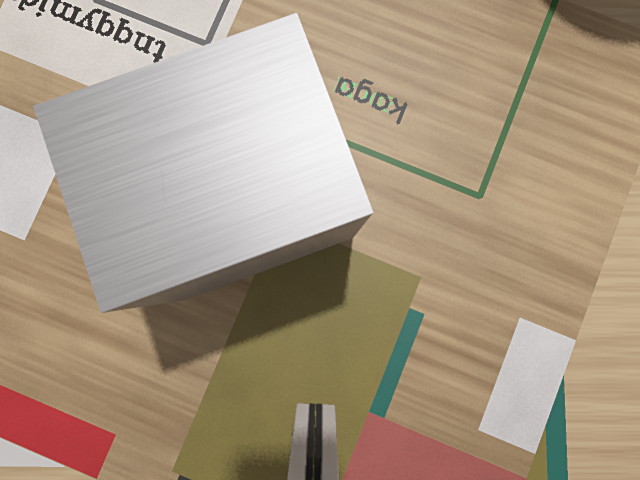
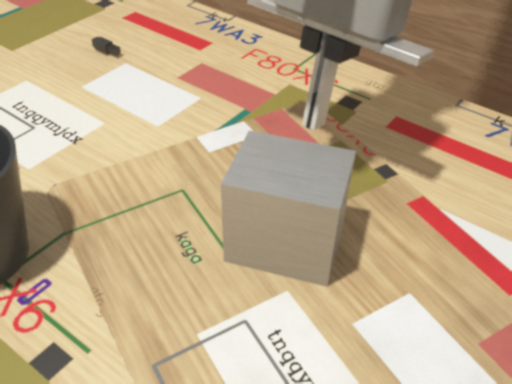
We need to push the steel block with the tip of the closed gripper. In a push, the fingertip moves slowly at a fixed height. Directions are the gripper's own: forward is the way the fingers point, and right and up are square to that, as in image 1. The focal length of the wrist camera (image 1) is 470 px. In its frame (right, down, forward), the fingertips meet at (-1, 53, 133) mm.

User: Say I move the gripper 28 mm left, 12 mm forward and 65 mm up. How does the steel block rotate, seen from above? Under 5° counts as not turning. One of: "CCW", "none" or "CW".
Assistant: none

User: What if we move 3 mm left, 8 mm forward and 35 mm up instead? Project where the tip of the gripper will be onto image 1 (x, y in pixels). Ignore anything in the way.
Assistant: (309, 300)
